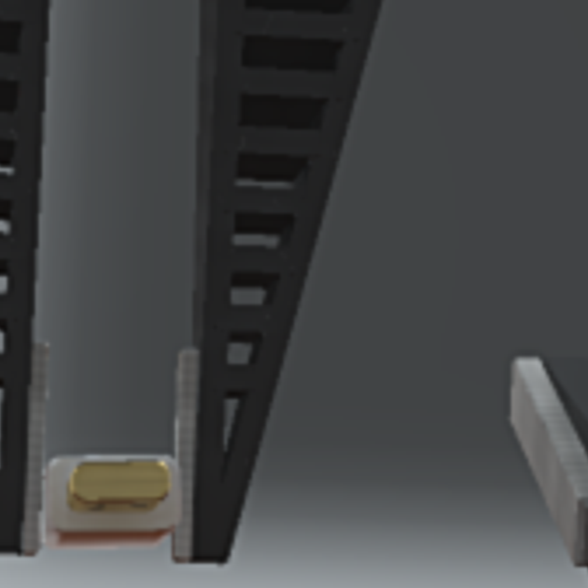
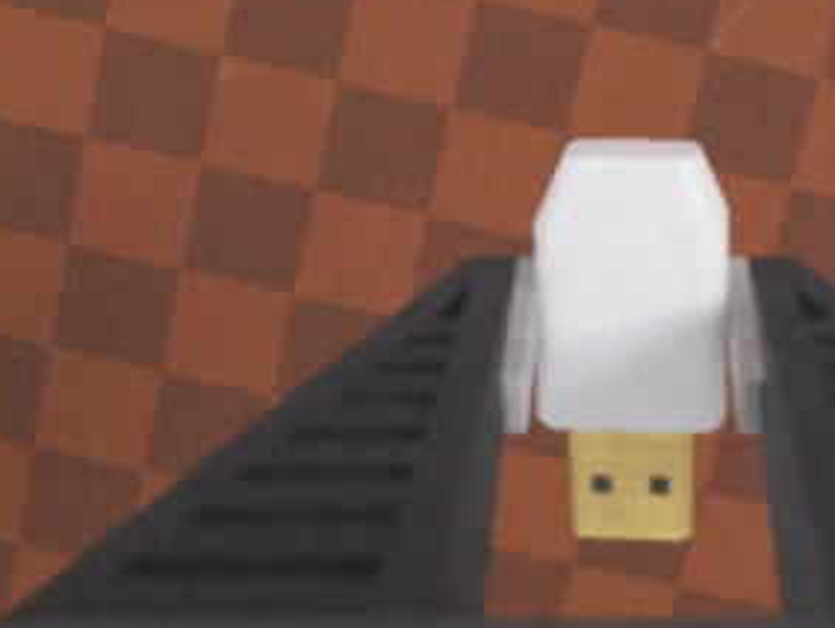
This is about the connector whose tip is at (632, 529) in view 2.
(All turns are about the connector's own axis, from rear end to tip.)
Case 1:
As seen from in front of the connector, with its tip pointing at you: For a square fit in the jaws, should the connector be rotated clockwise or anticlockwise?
Clockwise

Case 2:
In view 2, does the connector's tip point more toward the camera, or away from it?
Away

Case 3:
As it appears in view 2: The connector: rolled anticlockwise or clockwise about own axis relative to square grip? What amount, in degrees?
Clockwise, 4 deg

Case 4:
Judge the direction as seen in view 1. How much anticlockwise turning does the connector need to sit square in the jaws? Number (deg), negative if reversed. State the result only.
-4
